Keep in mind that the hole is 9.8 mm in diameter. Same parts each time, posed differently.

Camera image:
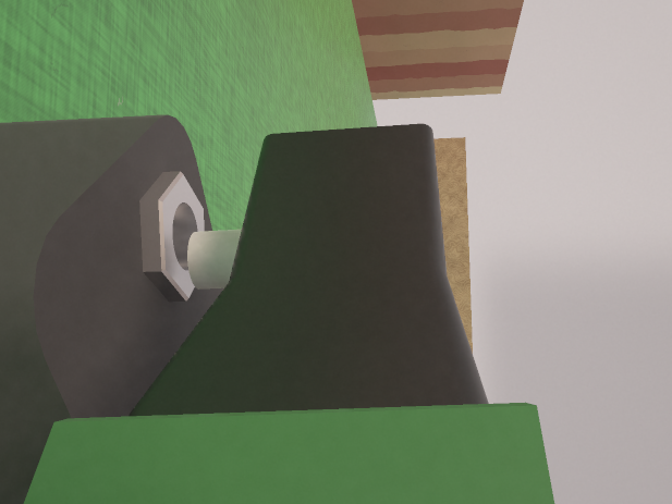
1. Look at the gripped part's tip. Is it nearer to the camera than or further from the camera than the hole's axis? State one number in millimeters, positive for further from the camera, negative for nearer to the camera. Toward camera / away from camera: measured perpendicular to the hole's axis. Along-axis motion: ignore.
-3
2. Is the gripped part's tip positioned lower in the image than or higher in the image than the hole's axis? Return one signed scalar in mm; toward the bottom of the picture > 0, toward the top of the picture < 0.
3
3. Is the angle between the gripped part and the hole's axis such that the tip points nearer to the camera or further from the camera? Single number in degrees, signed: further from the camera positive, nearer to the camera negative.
-1
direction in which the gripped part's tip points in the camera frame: [-1.00, 0.05, 0.07]

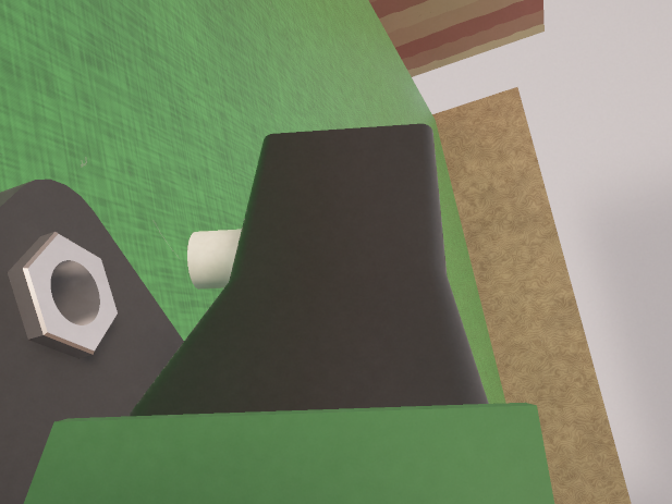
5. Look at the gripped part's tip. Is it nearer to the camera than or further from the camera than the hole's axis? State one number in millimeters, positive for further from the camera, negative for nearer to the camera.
1
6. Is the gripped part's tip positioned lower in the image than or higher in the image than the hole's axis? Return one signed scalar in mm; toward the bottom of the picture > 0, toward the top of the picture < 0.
1
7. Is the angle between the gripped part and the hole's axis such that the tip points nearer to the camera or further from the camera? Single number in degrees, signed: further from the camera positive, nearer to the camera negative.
-9
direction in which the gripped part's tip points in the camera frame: [-1.00, 0.05, 0.07]

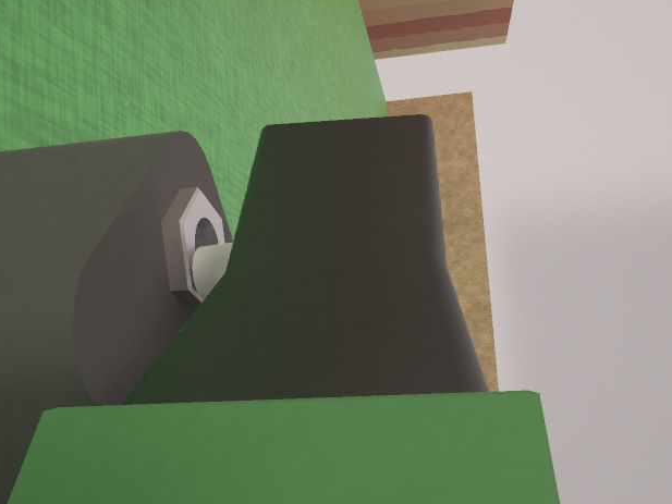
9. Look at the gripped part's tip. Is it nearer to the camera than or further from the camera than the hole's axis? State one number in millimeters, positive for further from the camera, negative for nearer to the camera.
-3
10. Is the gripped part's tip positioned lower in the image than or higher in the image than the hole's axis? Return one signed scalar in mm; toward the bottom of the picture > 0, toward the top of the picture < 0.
3
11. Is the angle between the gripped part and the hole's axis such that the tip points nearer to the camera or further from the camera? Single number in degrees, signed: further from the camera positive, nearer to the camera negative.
3
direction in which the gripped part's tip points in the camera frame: [-0.98, 0.12, 0.17]
